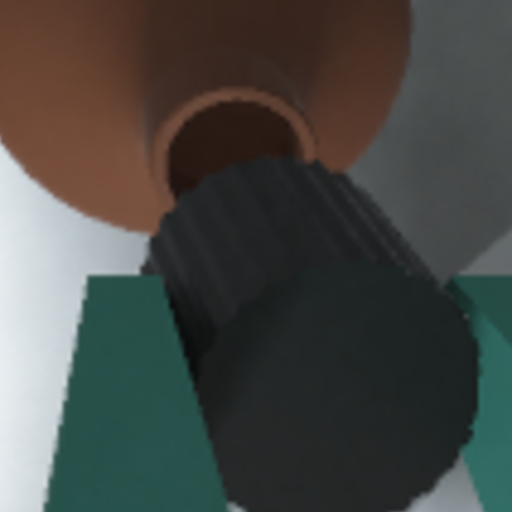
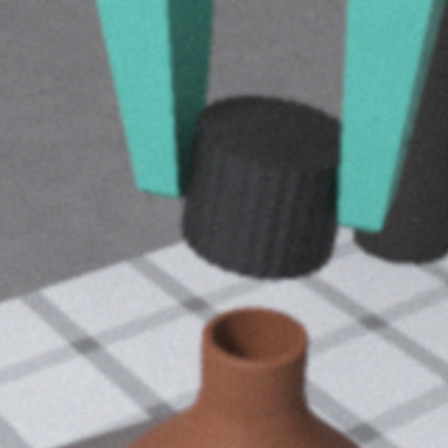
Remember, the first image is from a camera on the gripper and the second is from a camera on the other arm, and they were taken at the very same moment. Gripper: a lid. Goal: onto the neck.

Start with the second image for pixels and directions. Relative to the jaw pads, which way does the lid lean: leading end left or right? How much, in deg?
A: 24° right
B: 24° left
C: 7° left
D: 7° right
C
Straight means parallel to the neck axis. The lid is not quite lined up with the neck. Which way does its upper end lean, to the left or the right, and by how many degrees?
To the right, 7°
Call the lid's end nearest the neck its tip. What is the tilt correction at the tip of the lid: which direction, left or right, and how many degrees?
Right, 7°
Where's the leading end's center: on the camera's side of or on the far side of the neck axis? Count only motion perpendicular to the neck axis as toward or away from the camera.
Camera's side
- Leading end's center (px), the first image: (268, 278)
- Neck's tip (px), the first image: (235, 165)
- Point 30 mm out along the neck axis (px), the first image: (294, 337)
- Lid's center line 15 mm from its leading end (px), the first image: (327, 380)
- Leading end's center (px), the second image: (257, 237)
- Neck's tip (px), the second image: (255, 334)
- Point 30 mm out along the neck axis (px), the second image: (263, 158)
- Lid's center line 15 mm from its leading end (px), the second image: (274, 146)
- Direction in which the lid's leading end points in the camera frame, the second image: [-0.18, 0.84, 0.50]
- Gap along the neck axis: 18 mm
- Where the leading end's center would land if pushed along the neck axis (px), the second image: (252, 340)
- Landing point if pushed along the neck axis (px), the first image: (235, 182)
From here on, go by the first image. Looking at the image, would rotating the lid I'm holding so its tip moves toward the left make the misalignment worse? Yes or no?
Yes
